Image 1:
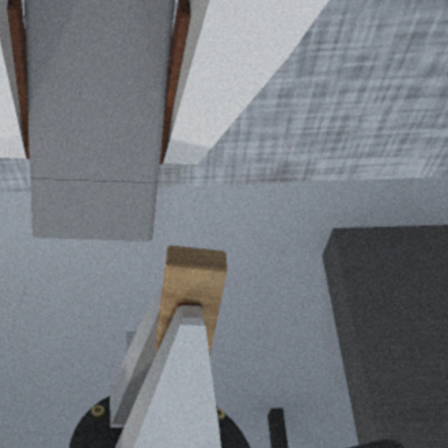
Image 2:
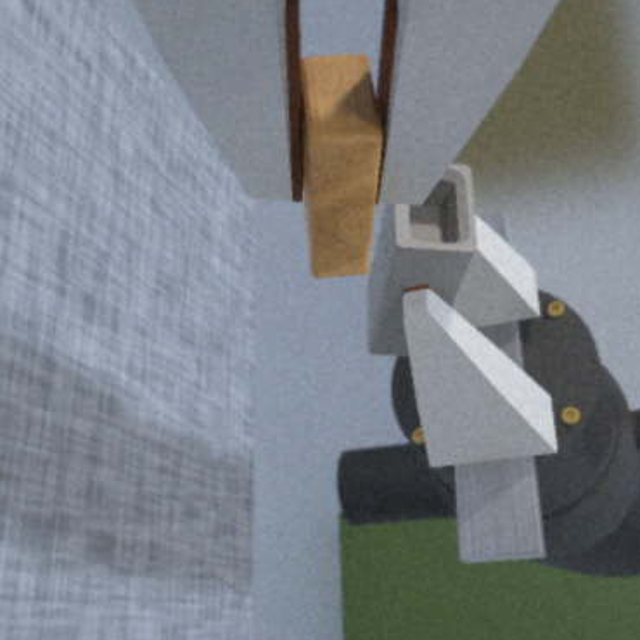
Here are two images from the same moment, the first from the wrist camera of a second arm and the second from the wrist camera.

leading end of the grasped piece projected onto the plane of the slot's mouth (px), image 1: (208, 178)
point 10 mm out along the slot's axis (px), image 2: (445, 171)
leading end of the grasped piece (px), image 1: (196, 256)
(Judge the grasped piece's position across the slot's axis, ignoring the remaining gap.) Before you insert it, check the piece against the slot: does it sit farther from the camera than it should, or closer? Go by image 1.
Farther
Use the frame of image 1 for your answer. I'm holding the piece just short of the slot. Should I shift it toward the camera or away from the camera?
I should shift it toward the camera.
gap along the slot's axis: 0.0212 m
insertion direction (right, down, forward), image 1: [0.04, -0.83, -0.55]
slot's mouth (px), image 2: (434, 204)
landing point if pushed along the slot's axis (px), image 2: (325, 307)
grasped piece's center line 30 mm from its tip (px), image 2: (340, 96)
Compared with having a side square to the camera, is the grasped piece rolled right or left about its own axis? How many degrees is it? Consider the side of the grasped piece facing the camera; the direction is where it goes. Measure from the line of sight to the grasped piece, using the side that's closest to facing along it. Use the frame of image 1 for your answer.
right, 5°
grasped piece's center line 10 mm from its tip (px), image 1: (191, 287)
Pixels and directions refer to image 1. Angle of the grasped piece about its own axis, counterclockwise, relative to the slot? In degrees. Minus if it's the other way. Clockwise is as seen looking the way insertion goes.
8
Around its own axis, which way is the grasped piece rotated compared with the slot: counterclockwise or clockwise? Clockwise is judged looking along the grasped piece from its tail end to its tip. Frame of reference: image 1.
counterclockwise
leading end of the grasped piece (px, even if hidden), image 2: (335, 239)
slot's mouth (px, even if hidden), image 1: (93, 218)
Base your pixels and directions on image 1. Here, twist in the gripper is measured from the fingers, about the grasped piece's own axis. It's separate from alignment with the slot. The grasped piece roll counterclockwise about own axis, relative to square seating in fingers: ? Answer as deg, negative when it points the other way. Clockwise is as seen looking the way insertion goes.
8
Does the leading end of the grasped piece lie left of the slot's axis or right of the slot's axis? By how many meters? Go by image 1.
right, 0.0236 m
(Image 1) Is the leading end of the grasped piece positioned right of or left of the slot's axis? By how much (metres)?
right, 0.0236 m
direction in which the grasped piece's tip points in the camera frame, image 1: [0.04, -0.80, -0.60]
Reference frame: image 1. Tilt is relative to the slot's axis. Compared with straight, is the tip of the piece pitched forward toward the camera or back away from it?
The tip is pitched forward toward the camera.
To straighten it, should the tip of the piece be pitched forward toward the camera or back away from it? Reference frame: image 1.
The tip should be pitched back away from the camera.
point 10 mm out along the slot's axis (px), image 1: (91, 261)
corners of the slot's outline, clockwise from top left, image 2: (409, 171), (457, 175), (461, 238), (411, 234)
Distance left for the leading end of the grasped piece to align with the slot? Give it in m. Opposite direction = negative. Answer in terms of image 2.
-0.0160
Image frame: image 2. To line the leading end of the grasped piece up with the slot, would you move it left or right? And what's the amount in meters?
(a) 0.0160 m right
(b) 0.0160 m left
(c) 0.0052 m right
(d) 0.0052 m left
a
